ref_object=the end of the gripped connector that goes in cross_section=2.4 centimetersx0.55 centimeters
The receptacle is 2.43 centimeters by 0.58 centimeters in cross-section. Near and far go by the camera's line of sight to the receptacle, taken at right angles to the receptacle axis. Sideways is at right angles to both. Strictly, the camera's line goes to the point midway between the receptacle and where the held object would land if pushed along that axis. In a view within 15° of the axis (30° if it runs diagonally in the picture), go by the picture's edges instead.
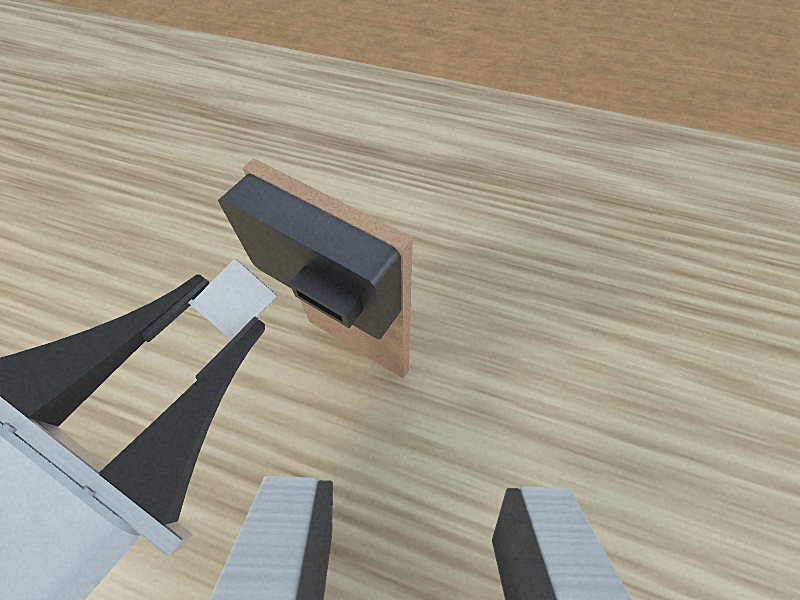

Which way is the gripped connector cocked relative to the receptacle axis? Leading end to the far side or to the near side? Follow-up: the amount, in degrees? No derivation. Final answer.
near side, 17 degrees

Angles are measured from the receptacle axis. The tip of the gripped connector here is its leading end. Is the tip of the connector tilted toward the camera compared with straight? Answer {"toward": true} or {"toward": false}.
{"toward": true}

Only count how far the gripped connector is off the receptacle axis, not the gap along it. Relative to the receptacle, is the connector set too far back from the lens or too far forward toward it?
Too far back from the lens, 17.7 mm.

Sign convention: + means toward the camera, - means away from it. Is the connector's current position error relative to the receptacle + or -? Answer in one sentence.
The error is -.

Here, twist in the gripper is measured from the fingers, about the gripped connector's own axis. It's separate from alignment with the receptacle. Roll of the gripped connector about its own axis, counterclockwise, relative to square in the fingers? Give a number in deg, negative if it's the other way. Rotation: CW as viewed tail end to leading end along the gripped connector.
-9

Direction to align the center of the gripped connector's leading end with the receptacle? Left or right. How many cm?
right, 2.79 cm

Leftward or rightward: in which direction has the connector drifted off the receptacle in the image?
Leftward

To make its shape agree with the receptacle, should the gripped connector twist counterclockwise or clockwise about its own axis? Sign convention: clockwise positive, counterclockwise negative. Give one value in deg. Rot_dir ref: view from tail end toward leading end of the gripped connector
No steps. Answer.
-25

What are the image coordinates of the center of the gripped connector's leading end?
(257, 277)

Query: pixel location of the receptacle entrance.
(319, 305)

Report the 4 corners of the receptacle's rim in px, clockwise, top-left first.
(295, 289), (341, 316), (343, 322), (298, 296)

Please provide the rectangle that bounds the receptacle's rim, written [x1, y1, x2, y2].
[295, 289, 343, 322]

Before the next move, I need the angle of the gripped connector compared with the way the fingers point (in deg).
22 degrees

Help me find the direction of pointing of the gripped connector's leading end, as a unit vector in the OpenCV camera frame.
[0.66, -0.74, 0.13]

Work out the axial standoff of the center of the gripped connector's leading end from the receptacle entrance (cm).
0.30 cm

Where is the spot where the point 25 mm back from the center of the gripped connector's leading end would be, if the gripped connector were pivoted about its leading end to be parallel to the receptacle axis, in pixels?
(216, 319)

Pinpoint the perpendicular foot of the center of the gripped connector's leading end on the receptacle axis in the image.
(314, 311)

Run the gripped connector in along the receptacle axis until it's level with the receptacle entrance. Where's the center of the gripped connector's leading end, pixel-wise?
(261, 272)
